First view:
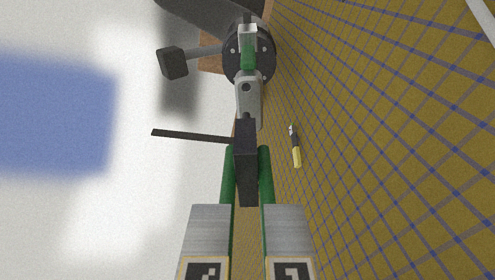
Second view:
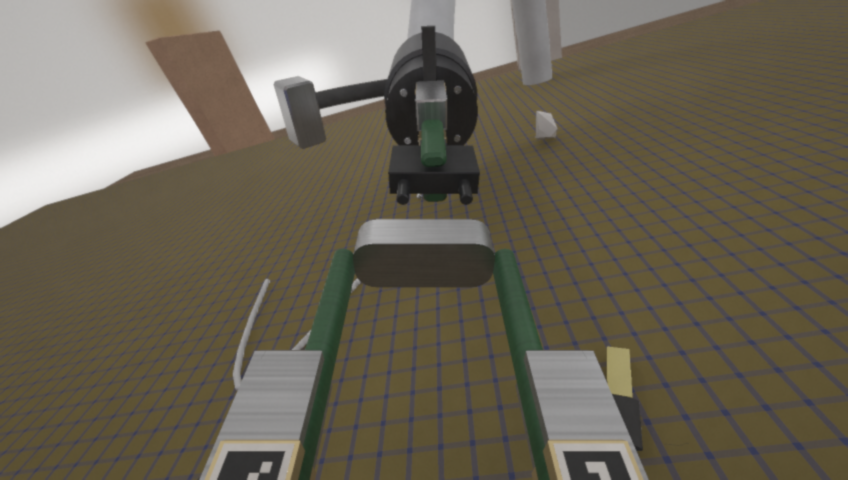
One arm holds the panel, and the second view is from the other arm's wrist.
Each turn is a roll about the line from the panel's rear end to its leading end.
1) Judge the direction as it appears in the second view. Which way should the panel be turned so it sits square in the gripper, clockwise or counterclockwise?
counterclockwise

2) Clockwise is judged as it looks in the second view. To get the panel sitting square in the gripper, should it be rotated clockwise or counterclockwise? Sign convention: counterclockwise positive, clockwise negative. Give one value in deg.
3

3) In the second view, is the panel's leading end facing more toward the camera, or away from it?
toward

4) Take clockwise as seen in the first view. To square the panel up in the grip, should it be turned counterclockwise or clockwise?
clockwise

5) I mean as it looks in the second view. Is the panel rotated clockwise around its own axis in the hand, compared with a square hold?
yes

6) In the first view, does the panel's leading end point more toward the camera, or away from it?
away
